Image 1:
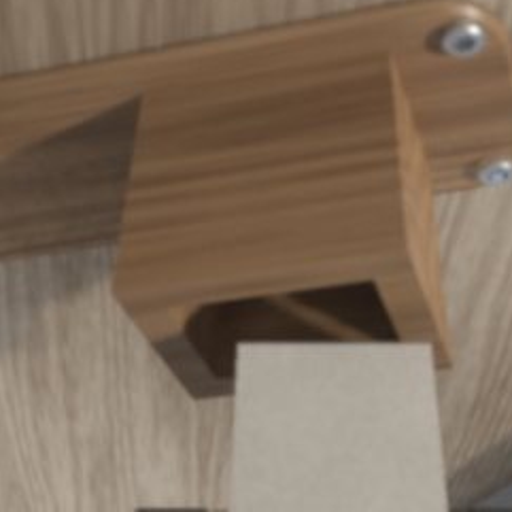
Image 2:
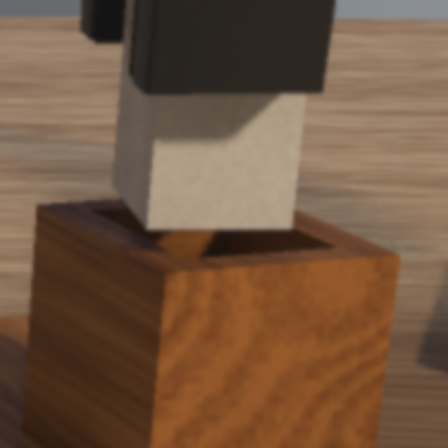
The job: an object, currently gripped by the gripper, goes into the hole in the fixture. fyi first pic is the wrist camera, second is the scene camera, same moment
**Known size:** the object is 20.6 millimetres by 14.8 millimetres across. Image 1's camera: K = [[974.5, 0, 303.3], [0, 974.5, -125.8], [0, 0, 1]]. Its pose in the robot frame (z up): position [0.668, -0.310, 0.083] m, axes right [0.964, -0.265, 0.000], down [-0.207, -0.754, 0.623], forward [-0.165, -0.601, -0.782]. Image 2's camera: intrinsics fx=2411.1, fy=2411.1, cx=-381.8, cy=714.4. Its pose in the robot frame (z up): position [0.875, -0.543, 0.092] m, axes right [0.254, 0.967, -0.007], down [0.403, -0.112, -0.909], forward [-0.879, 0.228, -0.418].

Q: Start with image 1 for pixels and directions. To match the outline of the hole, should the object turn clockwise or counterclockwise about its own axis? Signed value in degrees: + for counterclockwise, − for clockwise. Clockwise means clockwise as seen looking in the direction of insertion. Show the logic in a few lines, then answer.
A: Across its leading end, its midline runs from [241, 374] to [425, 374]
Matched to the hole, that would run from [245, 385] to [423, 362]
So it's rolled about 15° clockwise
Answer: 15
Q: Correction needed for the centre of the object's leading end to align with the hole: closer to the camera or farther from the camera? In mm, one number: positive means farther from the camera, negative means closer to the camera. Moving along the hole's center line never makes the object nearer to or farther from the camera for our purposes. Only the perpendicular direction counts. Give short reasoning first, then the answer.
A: Image 1: leading end at [333, 374], hole at [290, 332]
Image 2: leading end at [198, 207], hole at [210, 228]
Let g be the gap along the axis, d the offset away from image 1's camera, and s the offset to the right in image 1
s ≈ 4.8 mm
In image 1 it looks 4.2 mm out along the axis: 0.9 g + 0.44 d - 0.01 s = 4.2
In image 2 it looks -1.5 mm across the axis (right is positive): -0.97 d + 0.24 s = -1.5
Solving: g = 3.4 mm, d = 2.7 mm
Answer: -2.7
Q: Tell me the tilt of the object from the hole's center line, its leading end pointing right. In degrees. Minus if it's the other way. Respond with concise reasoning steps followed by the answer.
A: Leading end at [333, 374]
10 mm back along its center line: [335, 472]
If it were straight, that would be at [335, 472]
The difference has a component of 0.0 px left
At about 9.61 px/mm, that's 0.0 / 9.61 = 0.0 mm
Its rear end leans asin(0.0 / 10) = 0° that way
Answer: 0
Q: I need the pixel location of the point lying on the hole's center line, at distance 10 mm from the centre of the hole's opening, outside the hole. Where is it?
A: [289, 427]
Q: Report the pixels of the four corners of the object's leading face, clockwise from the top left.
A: [238, 342], [430, 342], [420, 403], [243, 403]
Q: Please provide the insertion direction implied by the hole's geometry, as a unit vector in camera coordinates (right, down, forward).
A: [0.00, -0.62, 0.78]
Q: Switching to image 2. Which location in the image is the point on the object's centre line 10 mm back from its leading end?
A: [207, 112]
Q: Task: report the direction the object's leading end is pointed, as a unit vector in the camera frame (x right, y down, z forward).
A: [0.01, 0.91, 0.42]
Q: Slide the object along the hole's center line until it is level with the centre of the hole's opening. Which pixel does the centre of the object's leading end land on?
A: [195, 239]
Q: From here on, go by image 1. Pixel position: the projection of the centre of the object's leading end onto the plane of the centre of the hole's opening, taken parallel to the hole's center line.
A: [332, 344]
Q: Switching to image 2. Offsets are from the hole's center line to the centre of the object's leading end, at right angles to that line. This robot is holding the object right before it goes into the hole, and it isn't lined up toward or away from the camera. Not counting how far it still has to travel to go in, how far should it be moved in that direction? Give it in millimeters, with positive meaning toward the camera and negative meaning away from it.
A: -5.3 mm
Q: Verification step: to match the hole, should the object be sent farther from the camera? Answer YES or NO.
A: YES
